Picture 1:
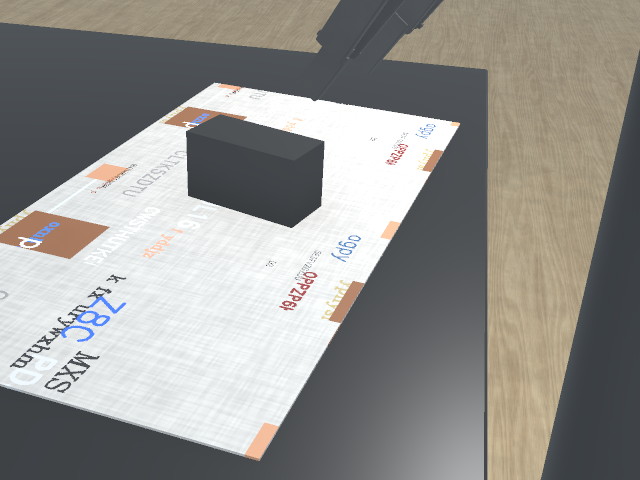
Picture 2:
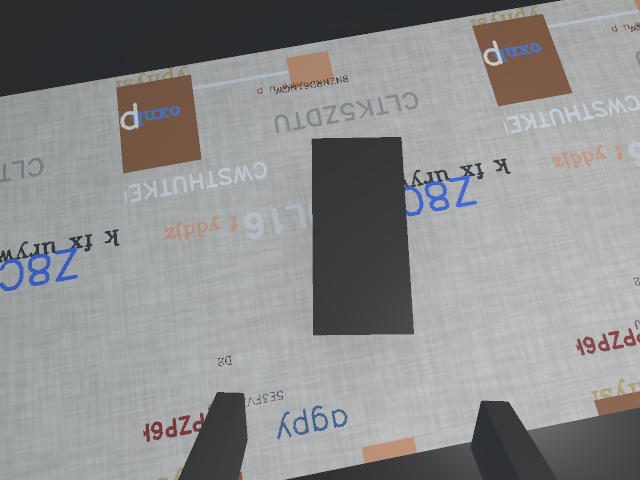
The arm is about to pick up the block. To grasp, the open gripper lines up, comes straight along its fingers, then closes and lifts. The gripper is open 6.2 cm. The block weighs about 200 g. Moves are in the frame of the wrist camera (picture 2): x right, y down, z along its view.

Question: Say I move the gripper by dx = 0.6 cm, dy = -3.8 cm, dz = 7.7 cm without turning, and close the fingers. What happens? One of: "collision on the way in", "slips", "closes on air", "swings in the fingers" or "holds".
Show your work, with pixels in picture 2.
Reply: Open fingertips: (289, 262) and (421, 266)
Their height above the table: 4.9 cm
Way in: clear.
The fingers overlap it by 1.3 cm from their tips.
Width at the pads: 4.4 cm
Once gripped, the pads press on it head-on.
Weight: about 200 g
Center of mass: (355, 242)
The pads can hold that.
Answer: holds
